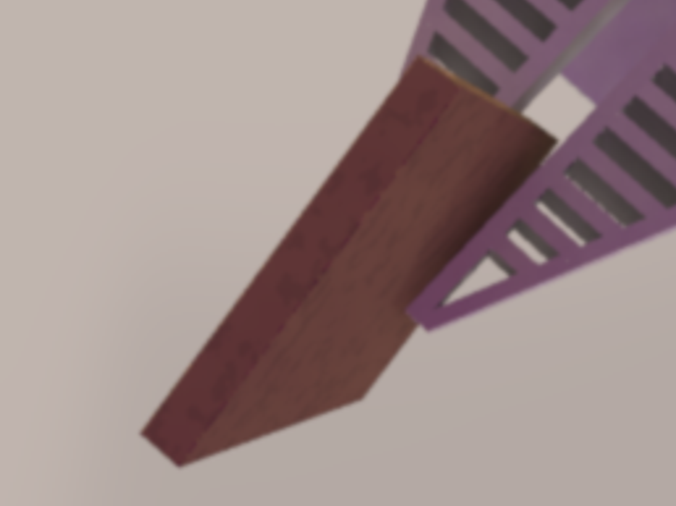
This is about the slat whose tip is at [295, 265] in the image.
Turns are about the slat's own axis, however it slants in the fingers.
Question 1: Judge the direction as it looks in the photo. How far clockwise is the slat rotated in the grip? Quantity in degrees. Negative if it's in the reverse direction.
-6
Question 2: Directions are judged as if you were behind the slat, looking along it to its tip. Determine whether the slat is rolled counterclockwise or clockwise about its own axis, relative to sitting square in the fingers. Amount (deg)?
Clockwise, 6°
